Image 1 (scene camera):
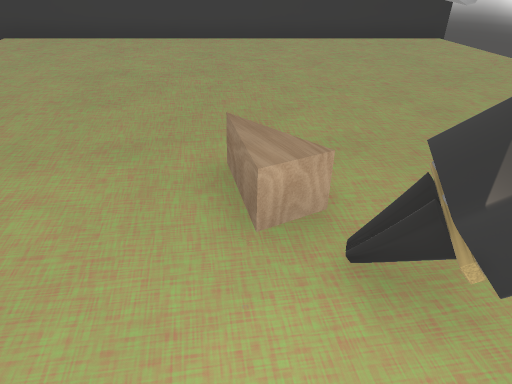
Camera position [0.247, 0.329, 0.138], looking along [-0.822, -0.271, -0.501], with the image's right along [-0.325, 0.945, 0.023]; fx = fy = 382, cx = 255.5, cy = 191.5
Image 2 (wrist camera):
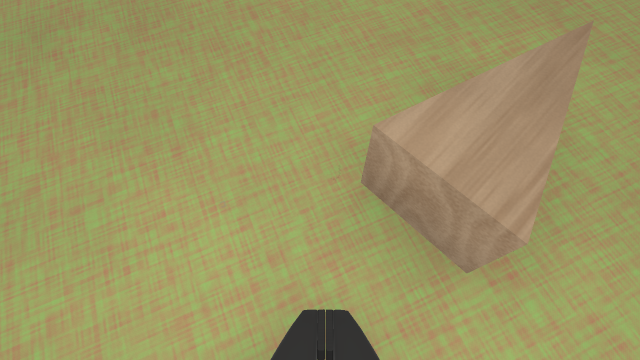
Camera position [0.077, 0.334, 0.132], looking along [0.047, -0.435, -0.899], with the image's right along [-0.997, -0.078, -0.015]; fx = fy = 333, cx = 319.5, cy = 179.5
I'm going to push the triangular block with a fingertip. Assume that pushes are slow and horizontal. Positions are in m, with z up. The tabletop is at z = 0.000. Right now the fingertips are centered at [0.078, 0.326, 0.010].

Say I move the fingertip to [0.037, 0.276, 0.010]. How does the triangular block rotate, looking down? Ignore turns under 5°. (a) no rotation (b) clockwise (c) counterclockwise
a

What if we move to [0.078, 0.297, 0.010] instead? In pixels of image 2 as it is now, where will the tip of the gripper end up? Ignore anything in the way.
[330, 232]
